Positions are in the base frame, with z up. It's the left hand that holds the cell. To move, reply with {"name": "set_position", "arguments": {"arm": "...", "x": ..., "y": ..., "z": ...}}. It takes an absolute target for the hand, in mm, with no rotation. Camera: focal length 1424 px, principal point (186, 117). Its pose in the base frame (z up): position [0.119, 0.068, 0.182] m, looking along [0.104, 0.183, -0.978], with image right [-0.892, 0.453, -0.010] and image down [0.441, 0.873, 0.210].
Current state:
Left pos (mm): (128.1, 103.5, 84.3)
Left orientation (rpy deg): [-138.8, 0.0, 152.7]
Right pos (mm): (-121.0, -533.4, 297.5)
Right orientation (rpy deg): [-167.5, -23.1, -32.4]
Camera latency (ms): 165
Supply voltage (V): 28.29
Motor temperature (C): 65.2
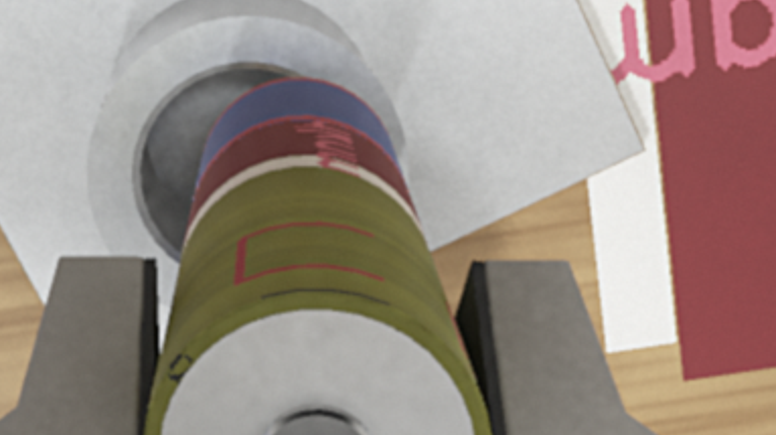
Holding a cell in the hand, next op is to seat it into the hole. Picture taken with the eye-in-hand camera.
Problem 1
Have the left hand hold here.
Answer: {"name": "set_position", "arguments": {"arm": "left", "x": 128.1, "y": 103.5, "z": 84.3}}
